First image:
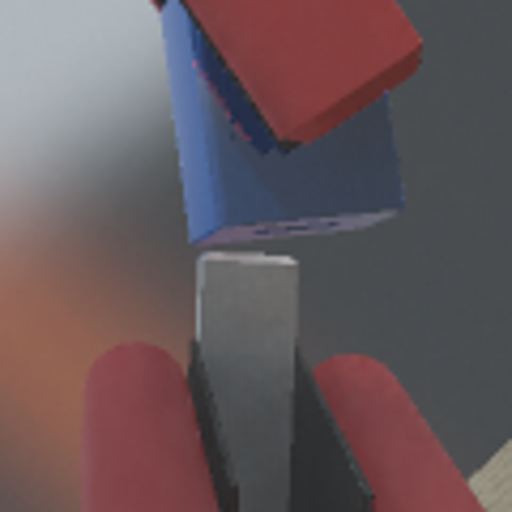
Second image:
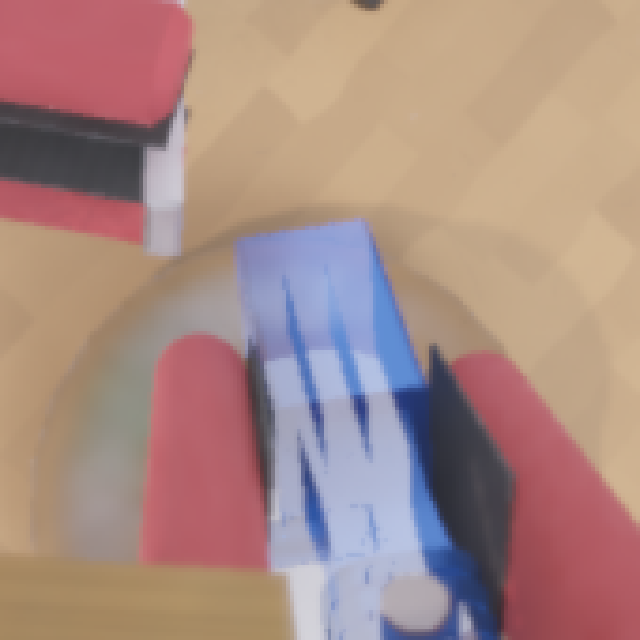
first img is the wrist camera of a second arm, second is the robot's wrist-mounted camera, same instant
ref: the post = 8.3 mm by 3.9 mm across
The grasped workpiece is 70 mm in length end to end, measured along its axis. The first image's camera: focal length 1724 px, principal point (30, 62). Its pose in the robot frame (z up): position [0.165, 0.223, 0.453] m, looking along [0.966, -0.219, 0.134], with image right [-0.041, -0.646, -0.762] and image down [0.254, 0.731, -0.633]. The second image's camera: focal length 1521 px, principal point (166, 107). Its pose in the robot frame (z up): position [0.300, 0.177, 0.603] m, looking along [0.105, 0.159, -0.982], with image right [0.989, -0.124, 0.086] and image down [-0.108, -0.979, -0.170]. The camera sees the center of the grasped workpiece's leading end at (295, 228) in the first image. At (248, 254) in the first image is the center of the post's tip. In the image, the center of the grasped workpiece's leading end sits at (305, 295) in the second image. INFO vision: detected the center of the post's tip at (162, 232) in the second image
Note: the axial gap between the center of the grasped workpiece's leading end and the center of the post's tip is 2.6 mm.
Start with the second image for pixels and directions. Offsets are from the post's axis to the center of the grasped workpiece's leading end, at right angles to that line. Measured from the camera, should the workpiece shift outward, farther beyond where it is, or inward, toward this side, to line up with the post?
Inward
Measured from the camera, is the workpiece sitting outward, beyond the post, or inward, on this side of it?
Outward
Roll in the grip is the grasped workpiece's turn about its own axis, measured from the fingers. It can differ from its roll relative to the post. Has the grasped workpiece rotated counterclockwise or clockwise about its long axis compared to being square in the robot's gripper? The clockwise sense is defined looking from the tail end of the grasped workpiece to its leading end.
counterclockwise
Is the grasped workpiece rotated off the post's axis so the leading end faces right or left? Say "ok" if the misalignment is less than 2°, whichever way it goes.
left
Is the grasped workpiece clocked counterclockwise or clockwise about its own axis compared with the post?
counterclockwise
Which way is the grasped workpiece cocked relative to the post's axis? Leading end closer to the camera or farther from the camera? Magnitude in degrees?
9° farther
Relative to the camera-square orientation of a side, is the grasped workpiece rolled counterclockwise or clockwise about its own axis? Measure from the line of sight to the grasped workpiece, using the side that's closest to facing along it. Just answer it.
clockwise
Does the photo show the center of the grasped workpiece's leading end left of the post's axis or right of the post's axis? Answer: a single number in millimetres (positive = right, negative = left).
14.5
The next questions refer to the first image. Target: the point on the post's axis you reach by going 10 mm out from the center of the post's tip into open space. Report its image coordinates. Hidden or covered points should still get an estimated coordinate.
(253, 140)
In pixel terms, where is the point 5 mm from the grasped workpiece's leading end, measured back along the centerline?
(288, 177)
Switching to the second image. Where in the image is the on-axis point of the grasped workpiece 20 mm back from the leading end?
(346, 435)
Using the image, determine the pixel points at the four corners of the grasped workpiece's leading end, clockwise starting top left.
(233, 237), (368, 217), (373, 350), (246, 370)
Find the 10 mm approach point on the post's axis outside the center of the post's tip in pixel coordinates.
(161, 308)
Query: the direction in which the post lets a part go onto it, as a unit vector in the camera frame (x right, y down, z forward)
[0.01, -0.68, 0.73]
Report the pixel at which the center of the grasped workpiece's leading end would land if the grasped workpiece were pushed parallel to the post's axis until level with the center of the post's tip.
(304, 276)
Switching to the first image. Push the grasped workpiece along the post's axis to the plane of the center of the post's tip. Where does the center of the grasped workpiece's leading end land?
(294, 255)
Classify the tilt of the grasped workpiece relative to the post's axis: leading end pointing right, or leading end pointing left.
right
